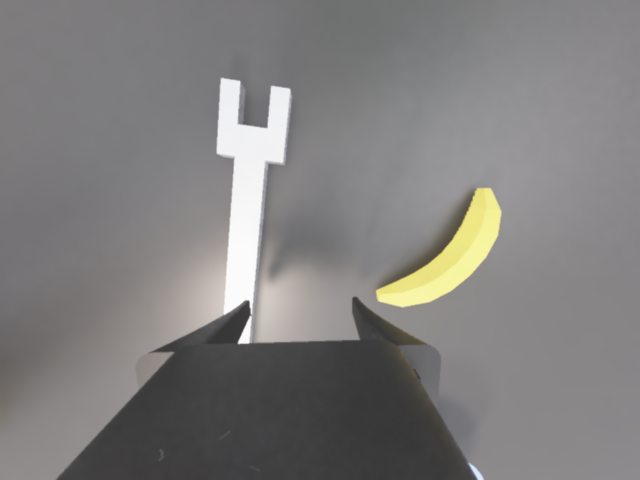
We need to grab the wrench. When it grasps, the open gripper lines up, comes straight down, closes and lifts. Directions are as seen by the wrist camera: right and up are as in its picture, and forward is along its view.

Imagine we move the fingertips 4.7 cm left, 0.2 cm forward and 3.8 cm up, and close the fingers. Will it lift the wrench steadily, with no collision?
No
